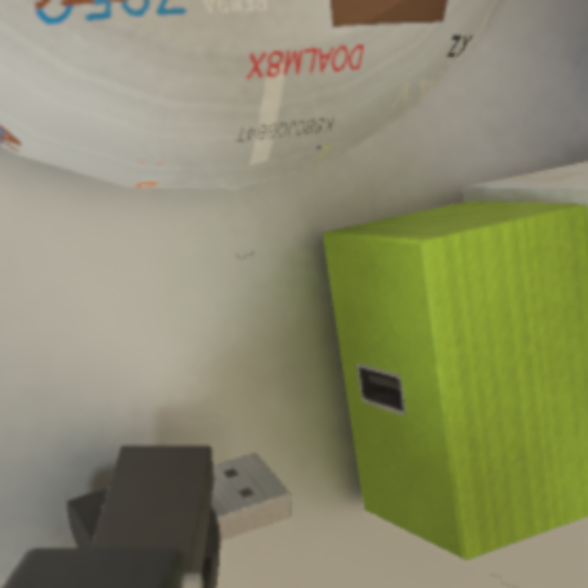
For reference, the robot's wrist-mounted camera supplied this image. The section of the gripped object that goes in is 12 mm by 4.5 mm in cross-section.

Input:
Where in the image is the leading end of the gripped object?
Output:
(274, 483)
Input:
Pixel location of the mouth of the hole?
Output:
(380, 388)
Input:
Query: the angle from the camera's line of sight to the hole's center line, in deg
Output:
63 degrees
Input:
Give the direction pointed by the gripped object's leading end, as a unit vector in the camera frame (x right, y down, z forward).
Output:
[0.88, -0.27, 0.40]
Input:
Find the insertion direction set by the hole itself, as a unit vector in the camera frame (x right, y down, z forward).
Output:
[0.87, -0.25, 0.42]
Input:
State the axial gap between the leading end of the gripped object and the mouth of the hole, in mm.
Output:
19.8 mm
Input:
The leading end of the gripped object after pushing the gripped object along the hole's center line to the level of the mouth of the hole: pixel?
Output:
(387, 448)
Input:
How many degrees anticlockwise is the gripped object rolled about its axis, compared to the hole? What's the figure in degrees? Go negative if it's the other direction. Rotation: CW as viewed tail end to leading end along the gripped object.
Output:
-20
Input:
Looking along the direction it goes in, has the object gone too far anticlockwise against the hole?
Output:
No
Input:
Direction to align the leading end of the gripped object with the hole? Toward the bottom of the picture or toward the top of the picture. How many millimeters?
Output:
up, 9.2 mm
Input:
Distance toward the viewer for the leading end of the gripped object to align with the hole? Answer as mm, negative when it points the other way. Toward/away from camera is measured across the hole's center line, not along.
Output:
3.6
